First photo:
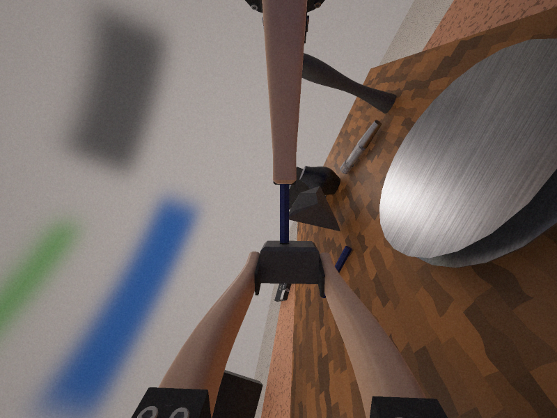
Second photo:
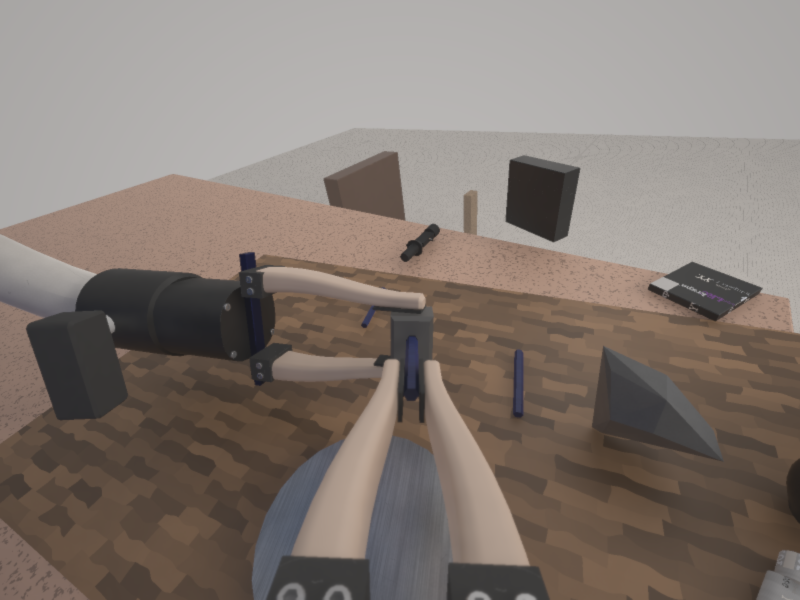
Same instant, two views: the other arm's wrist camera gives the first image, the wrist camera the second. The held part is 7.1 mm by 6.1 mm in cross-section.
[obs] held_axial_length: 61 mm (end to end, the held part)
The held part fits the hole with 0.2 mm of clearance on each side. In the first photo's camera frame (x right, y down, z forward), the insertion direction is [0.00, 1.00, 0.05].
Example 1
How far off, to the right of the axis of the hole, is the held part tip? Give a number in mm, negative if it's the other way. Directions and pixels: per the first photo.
0.0
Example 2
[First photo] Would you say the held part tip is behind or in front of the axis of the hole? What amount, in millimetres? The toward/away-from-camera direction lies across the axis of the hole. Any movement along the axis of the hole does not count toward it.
0.0 mm
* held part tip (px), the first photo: (284, 242)
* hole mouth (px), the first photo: (284, 243)
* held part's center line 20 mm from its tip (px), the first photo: (284, 212)
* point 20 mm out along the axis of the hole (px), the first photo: (284, 214)
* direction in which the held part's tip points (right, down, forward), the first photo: [0.00, 1.00, 0.05]
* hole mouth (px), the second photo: (412, 340)
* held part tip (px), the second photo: (412, 341)
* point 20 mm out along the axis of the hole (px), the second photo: (411, 354)
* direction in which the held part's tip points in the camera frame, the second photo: [0.04, -0.27, 0.96]
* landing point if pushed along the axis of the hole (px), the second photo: (412, 340)
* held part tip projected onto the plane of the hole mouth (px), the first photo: (284, 243)
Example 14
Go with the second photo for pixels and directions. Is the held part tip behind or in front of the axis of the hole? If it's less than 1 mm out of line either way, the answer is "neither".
neither
